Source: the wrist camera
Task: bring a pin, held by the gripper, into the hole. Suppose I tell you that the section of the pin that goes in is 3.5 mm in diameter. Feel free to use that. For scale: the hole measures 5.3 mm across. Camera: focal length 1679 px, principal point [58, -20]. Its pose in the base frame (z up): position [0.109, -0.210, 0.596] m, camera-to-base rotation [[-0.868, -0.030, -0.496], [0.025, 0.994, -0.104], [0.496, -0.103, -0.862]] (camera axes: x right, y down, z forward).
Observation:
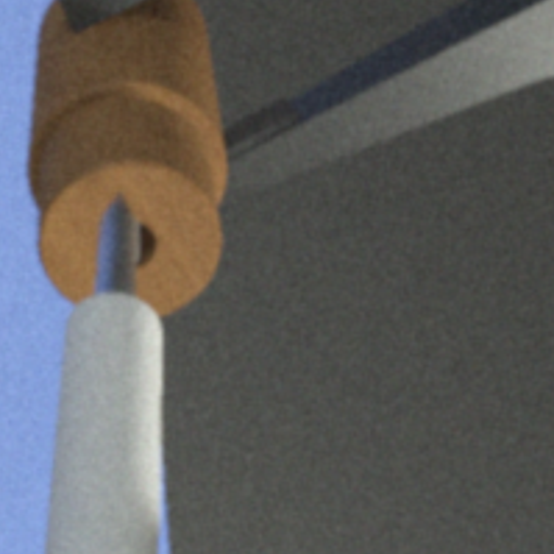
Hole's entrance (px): [128, 244]
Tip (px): [120, 193]
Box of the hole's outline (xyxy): [100, 219, 157, 268]
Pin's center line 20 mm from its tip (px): [113, 329]
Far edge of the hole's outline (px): [129, 269]
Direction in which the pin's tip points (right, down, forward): [0.06, -0.44, 0.90]
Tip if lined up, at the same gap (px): [129, 254]
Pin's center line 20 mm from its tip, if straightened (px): [123, 314]
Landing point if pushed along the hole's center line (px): [119, 184]
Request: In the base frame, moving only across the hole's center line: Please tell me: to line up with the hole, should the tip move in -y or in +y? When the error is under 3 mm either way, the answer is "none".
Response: +y
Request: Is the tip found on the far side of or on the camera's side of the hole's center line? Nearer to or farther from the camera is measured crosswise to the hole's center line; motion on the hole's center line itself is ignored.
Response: Camera's side
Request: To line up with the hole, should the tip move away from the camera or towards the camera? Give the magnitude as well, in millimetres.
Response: 6.4 mm away
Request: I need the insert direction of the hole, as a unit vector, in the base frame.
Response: [-0.47, -0.46, -0.75]
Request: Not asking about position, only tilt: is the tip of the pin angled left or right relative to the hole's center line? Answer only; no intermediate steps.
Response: Right
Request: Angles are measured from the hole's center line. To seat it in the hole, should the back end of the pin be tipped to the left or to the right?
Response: right
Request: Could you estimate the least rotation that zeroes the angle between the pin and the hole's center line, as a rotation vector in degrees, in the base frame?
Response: [4, -2, -1]
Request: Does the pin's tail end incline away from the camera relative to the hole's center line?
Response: Yes
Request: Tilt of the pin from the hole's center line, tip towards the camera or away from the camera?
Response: Towards
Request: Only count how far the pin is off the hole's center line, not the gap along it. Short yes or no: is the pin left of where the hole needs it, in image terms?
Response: Yes
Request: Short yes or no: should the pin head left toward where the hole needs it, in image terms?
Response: No
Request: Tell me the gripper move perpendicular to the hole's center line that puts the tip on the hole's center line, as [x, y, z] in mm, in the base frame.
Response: [-2.1, 5.7, -2.2]
